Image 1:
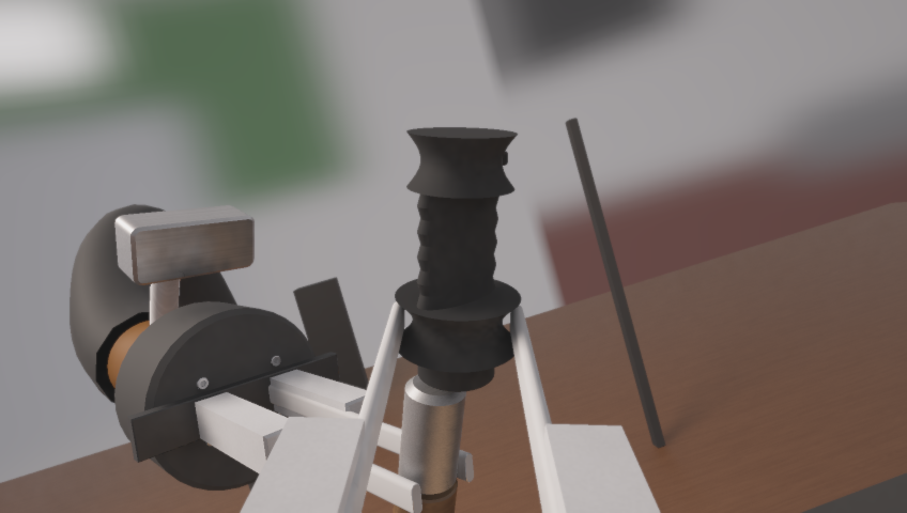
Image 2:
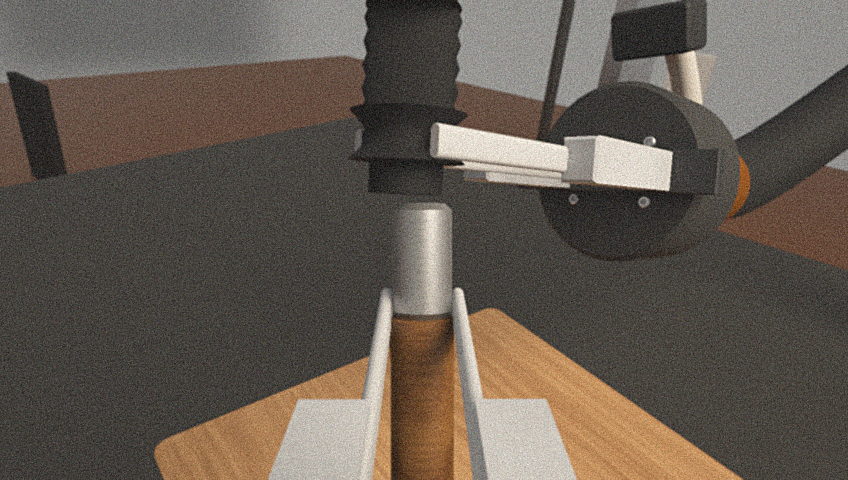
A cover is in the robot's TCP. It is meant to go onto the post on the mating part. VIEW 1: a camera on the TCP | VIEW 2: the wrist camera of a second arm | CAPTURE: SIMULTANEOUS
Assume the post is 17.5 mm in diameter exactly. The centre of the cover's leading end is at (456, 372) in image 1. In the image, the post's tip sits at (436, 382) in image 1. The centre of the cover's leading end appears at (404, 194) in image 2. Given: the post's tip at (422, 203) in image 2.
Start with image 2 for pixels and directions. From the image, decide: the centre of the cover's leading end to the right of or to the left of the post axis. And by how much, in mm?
5 mm left
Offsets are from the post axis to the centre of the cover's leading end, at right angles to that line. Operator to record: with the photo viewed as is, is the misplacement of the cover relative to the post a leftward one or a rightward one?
Leftward
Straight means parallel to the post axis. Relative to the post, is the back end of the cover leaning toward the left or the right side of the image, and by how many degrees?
Toward the right side, 3 degrees
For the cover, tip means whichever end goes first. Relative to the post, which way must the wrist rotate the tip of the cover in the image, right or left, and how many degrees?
Right, 3 degrees
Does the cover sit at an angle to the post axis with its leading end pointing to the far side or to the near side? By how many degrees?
3 degrees to the far side
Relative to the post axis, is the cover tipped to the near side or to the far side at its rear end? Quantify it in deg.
3 degrees to the near side
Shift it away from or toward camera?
Toward
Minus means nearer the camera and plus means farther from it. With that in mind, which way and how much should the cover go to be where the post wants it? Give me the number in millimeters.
-3 mm
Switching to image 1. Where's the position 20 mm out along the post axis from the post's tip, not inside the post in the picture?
(442, 318)
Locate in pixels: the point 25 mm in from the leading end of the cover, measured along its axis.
(458, 290)
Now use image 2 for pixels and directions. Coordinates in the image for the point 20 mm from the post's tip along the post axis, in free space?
(421, 134)
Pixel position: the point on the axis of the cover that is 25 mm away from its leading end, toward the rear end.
(409, 108)
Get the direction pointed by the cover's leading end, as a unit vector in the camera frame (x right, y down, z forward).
[-0.05, 1.00, 0.08]
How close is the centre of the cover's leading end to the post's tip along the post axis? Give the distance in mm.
3 mm
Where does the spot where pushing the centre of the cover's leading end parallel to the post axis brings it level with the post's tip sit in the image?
(404, 204)
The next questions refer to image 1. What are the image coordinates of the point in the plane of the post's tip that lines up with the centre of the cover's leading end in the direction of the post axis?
(455, 381)
